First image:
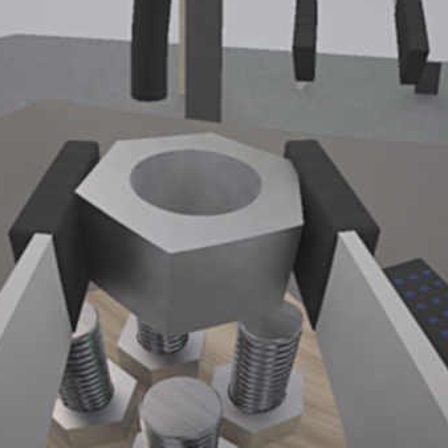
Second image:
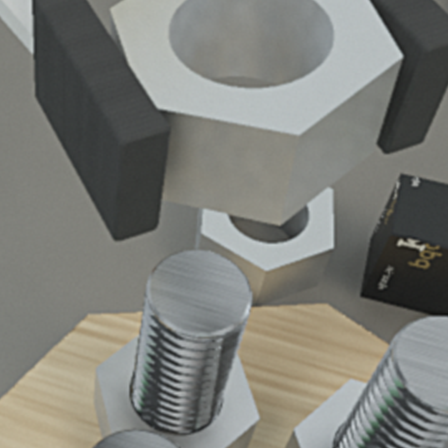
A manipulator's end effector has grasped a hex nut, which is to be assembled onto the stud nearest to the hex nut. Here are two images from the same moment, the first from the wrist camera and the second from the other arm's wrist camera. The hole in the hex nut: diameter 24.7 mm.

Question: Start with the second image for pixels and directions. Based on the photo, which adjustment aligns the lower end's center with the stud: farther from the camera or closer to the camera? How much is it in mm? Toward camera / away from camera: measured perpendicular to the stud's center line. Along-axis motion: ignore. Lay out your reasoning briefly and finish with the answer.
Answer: The second image: lower end at (237, 126), stud at (199, 290)
The first image: lower end at (189, 260), stud at (181, 405)
Let g be the gap along the axis, d the offset away from the second image's camera, and s the offset to the right in the second image
s ≈ 0.1 mm
In the second image it looks 28.5 mm out along the axis: 0.56 g + 0.83 d = 28.5
In the first image it looks 30.9 mm out along the axis: 0.51 g - 0.68 d + 0.52 s = 30.9
Solving: g = 55.9 mm, d = -3.4 mm
=> 3.4 mm farther

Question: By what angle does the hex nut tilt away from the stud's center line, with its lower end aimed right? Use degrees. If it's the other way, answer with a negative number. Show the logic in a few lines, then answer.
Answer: Lower end at (237, 126)
20 mm back along its center line: (249, 33)
If it were straight, that would be at (258, 35)
The difference has a component of 8.7 px left
At about 6.7 px/mm, that's 8.7 / 6.7 = 1.3 mm
Its back end leans asin(1.3 / 20) = 4° that way, so its lower end points right
=> 4

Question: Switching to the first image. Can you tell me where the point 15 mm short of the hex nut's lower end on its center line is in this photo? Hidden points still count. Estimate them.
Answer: (194, 202)

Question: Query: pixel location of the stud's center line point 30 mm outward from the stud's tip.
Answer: (180, 344)

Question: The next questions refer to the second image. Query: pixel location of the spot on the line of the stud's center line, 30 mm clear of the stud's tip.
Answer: (218, 205)

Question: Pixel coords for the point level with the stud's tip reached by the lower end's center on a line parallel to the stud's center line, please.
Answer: (196, 303)

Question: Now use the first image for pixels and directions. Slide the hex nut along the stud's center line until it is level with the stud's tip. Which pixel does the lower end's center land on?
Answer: (188, 397)

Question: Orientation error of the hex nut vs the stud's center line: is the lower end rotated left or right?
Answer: left

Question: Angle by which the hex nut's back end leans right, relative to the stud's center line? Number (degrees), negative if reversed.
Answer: 3
